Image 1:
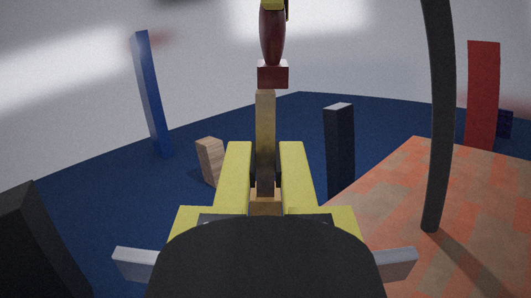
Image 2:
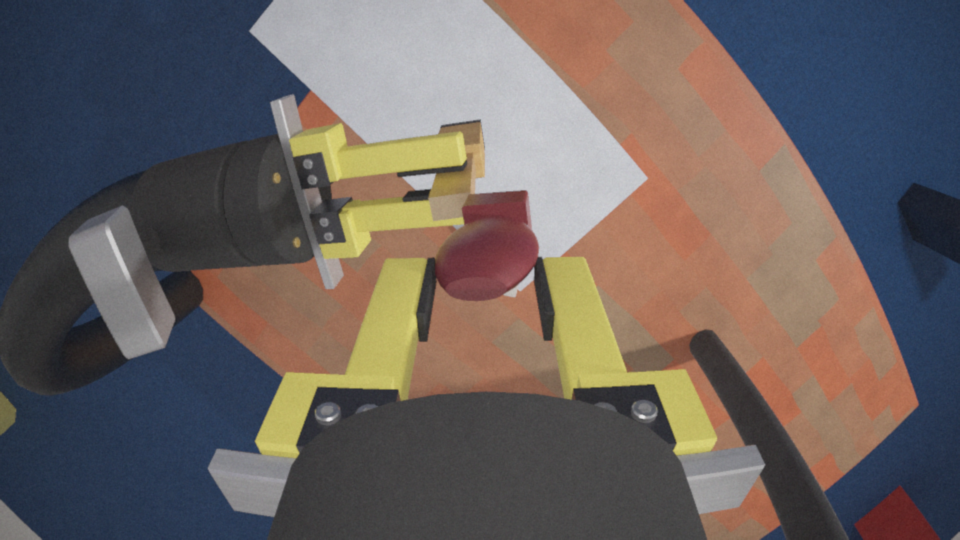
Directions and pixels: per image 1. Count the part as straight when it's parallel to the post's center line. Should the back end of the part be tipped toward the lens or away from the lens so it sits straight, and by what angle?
Away from the lens, 8.8°
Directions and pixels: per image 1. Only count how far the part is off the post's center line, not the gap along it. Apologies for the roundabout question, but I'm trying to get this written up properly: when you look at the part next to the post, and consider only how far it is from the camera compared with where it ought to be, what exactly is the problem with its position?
It's too far from the camera
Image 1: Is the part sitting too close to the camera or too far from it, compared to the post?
Too far
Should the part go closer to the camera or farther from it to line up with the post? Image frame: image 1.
Closer
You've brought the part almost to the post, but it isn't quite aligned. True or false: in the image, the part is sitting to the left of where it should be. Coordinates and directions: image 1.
False
